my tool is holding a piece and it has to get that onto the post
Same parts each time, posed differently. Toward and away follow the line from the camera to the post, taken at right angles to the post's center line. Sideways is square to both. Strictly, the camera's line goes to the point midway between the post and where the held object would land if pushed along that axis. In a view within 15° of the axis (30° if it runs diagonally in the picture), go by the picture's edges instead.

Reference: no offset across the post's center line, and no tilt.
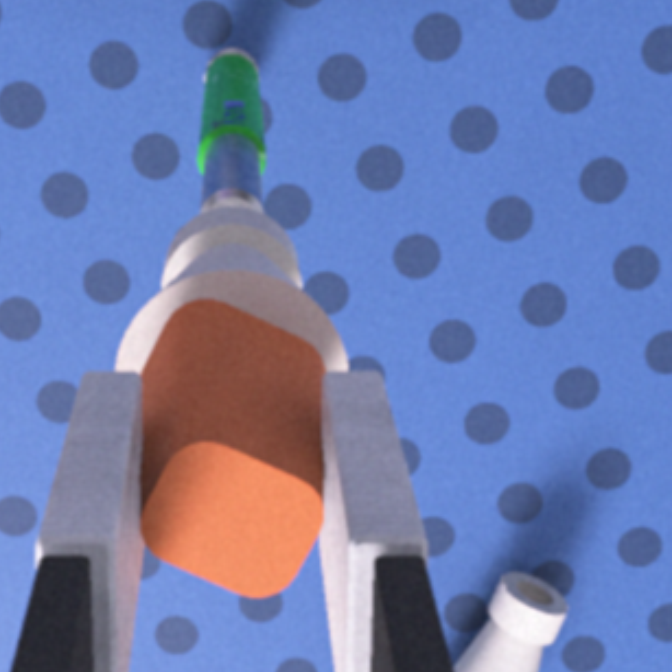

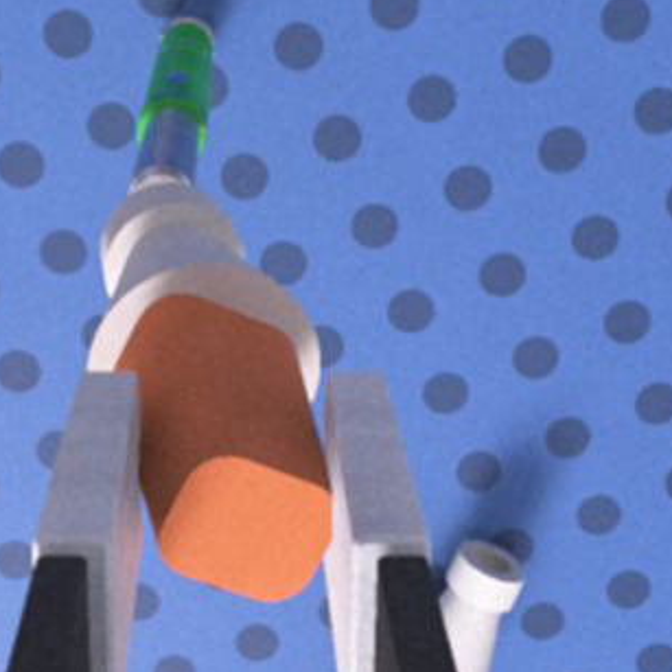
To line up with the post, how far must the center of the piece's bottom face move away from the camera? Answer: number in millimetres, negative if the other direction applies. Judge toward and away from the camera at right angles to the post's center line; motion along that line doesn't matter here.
1.1
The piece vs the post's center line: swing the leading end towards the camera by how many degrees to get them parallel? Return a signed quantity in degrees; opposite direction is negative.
-1
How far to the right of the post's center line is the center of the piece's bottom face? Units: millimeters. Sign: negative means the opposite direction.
2.4
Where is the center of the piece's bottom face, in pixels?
x=168, y=245
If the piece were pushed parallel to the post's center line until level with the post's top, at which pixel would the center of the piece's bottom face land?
x=175, y=195

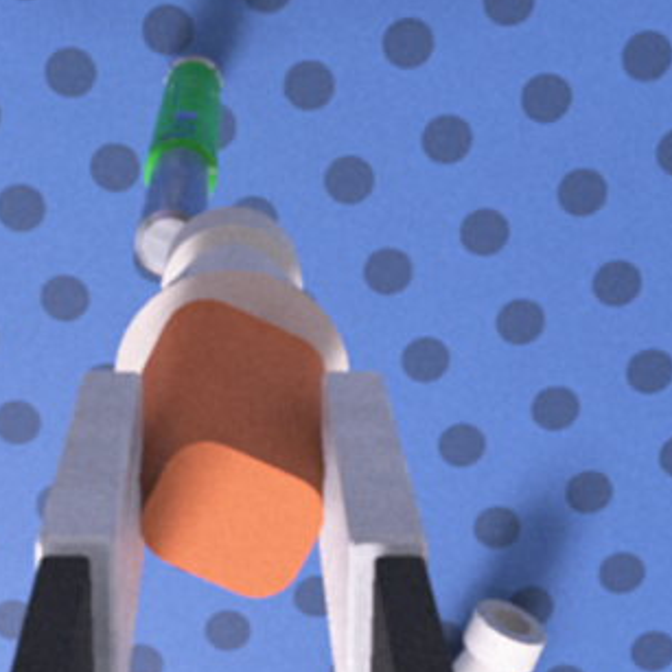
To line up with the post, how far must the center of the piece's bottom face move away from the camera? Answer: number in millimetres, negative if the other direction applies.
-0.1
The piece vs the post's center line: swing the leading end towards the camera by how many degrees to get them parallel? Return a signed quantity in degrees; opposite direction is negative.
0
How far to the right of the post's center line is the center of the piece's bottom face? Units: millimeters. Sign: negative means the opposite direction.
9.9
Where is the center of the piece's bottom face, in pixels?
x=232, y=270
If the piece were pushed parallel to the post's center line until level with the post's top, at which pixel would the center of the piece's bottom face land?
x=232, y=250

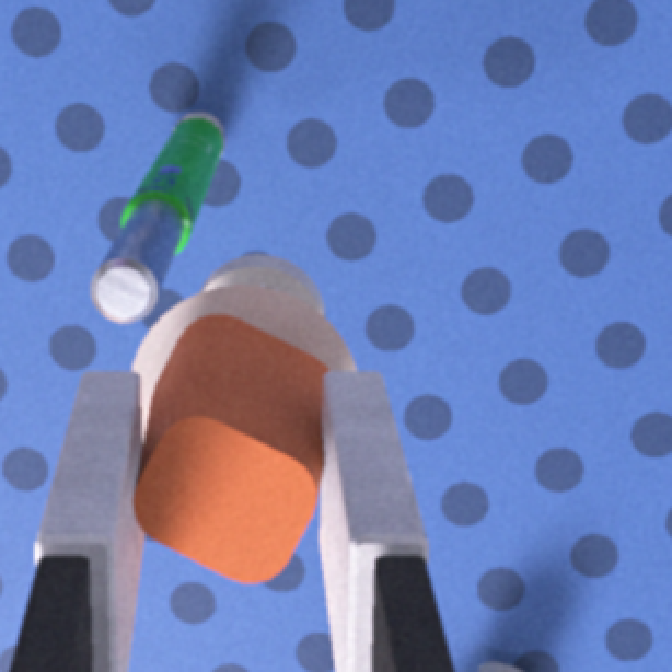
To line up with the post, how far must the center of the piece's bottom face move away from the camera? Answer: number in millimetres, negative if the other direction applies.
7.5
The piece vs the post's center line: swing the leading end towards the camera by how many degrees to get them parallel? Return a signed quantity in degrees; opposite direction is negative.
5
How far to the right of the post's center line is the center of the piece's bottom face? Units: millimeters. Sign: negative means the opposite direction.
22.0
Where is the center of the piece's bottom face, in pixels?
x=259, y=319
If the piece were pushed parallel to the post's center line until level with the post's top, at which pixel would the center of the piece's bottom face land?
x=263, y=291

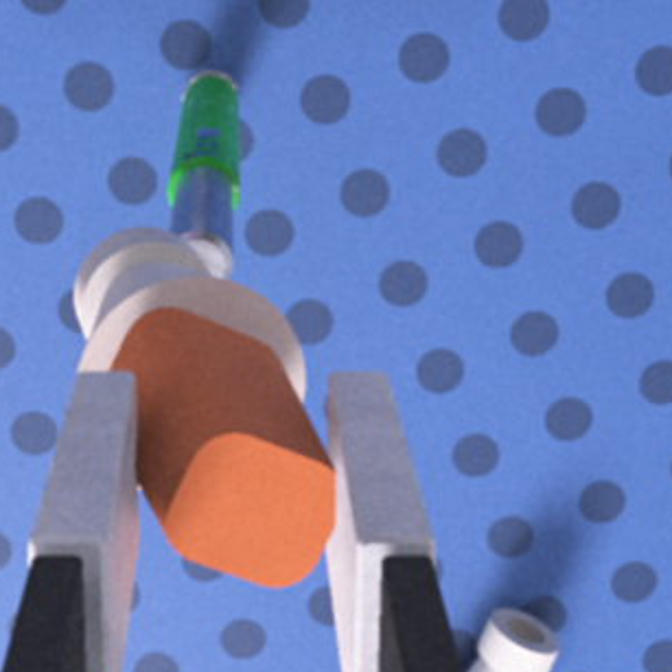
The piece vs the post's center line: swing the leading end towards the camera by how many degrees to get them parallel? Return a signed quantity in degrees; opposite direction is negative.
4
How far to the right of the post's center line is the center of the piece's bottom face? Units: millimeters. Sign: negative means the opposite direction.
-8.3
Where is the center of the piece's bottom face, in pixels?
x=141, y=291
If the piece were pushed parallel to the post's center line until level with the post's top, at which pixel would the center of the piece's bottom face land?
x=146, y=263

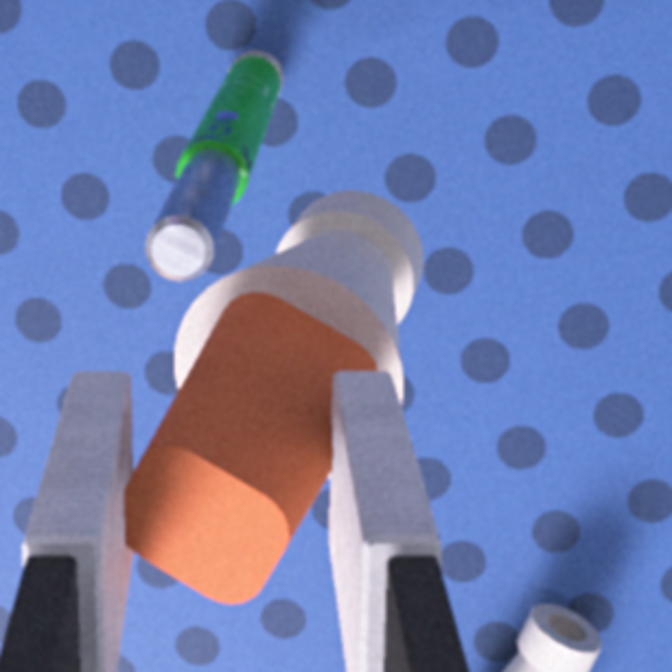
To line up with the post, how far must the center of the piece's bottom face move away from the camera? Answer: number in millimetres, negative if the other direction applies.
11.2
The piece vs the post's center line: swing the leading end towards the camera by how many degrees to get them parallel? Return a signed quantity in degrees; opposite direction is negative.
-4
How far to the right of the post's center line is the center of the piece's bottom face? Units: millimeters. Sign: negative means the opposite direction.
26.9
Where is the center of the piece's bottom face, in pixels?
x=355, y=254
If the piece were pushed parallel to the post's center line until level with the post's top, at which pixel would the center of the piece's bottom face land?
x=357, y=228

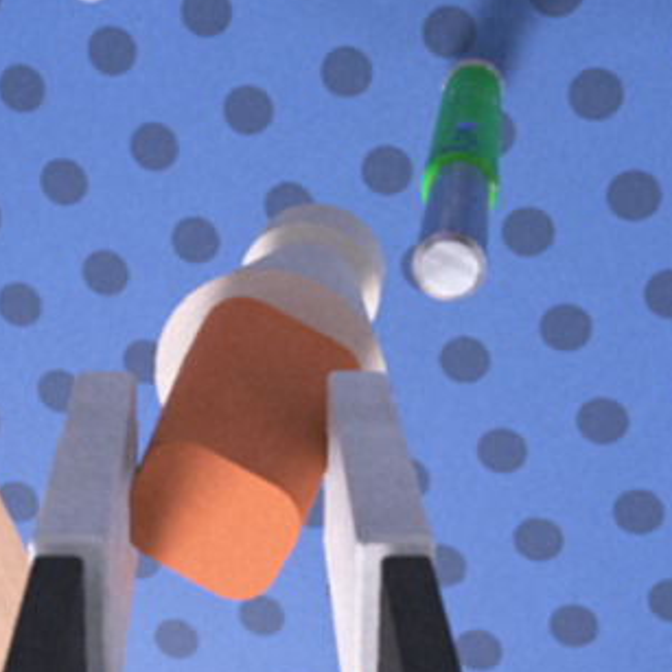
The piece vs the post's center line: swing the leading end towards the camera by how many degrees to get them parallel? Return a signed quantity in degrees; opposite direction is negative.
0
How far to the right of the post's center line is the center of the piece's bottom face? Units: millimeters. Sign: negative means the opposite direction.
-19.2
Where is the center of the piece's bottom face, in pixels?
x=317, y=267
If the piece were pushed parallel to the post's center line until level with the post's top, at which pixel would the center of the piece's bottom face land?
x=322, y=255

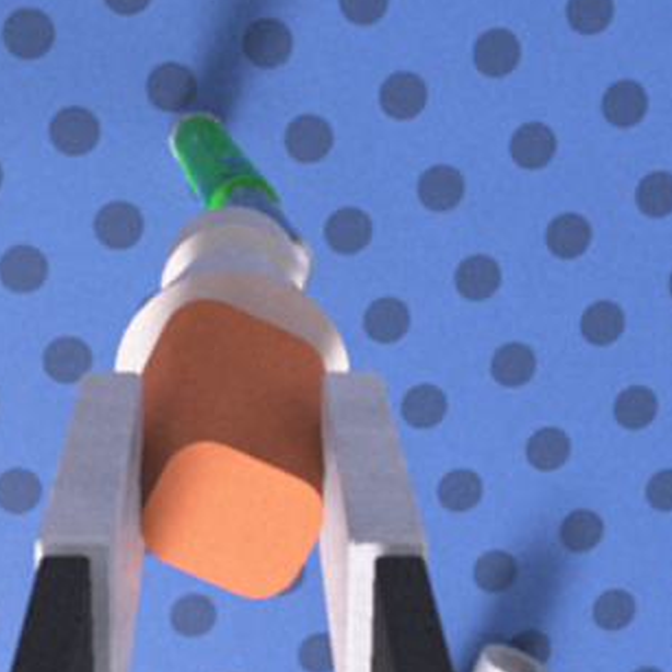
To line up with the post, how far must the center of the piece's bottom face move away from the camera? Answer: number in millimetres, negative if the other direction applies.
7.3
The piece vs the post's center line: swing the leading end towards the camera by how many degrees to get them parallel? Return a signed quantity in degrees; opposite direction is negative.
0
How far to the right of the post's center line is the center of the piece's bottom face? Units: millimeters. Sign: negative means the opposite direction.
-7.0
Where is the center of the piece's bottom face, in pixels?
x=232, y=270
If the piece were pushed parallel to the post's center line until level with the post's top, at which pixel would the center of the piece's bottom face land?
x=222, y=252
